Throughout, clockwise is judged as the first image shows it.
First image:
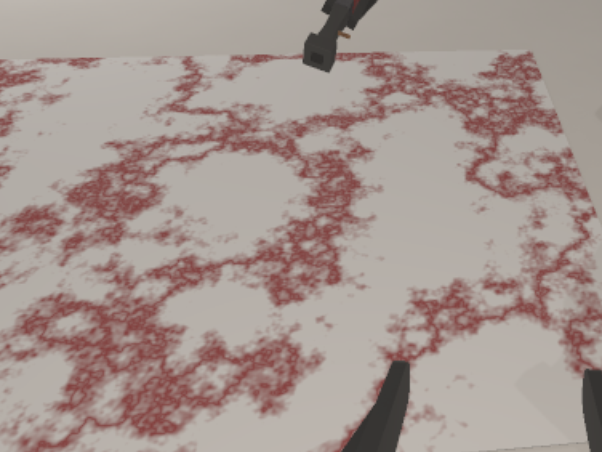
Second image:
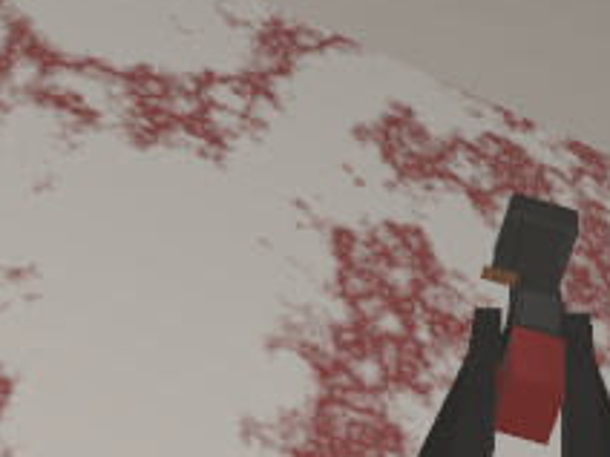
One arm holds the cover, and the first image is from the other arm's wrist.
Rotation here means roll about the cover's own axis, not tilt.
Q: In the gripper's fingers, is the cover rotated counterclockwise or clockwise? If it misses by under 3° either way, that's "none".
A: Counterclockwise
